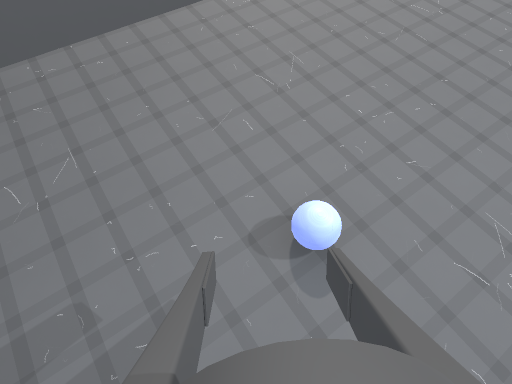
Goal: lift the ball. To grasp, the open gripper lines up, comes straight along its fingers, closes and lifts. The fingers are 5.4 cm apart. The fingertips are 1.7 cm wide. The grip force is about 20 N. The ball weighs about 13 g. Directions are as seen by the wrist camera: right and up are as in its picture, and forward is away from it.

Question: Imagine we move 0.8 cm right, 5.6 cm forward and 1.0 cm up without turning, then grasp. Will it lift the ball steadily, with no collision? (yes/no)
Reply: no

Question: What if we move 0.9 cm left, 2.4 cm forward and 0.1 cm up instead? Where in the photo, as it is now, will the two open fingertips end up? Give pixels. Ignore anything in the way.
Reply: (204, 254) and (300, 252)

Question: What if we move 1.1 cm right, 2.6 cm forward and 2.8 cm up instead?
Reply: (240, 207) and (334, 204)

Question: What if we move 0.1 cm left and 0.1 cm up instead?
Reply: (213, 265) and (324, 262)

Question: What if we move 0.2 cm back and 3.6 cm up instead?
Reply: (215, 191) and (327, 189)

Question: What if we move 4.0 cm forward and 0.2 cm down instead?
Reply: (224, 253) and (311, 251)

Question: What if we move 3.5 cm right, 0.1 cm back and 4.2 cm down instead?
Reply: (288, 354) and (399, 350)

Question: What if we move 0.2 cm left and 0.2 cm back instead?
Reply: (210, 267) and (323, 264)
